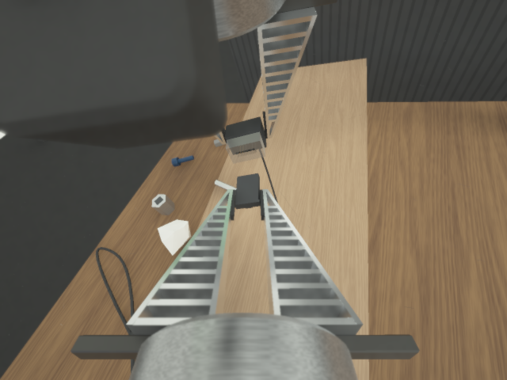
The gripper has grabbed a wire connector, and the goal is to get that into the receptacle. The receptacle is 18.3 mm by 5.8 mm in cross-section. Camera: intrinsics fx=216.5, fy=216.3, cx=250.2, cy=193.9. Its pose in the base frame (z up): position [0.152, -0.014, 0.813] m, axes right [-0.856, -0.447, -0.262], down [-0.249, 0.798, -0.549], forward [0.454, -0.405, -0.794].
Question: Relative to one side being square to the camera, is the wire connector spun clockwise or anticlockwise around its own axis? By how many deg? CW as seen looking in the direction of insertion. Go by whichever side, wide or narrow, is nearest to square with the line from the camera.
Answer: Anticlockwise, 17°

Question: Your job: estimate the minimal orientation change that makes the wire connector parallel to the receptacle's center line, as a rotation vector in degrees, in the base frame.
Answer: [1, 0, 1]

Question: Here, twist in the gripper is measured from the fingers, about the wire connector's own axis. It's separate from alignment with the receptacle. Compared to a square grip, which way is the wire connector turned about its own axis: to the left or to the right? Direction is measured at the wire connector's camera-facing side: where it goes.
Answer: Left

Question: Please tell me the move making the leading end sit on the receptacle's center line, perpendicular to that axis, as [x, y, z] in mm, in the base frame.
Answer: [2.4, 1.3, -0.6]

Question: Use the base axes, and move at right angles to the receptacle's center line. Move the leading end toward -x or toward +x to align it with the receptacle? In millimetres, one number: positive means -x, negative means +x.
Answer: -2.4

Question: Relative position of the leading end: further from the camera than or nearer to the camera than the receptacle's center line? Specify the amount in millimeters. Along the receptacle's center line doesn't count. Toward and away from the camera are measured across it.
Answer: Nearer, 1.4 mm
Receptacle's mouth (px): [245, 152]
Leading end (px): [248, 176]
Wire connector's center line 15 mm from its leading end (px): [247, 191]
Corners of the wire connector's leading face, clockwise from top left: [236, 176], [258, 172], [259, 177], [239, 180]
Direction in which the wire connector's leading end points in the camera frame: [0.02, -0.81, 0.59]
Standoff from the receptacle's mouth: 30.4 mm
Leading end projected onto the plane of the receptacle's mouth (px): [248, 151]
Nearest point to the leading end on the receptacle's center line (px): [245, 177]
